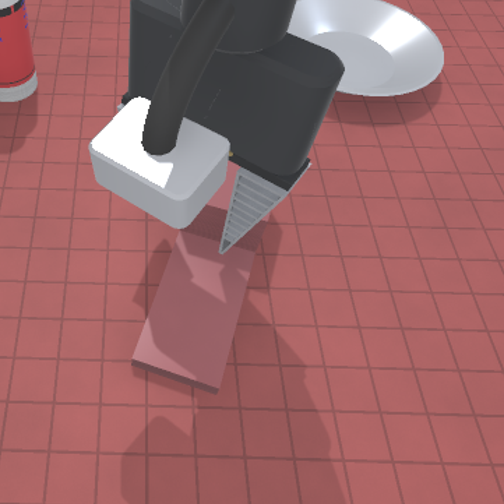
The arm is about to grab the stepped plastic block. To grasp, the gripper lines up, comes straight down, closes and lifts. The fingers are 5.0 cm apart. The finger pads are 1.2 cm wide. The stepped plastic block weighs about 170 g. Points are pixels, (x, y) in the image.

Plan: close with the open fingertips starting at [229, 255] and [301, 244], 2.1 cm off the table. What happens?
It slips out as the fingers close.
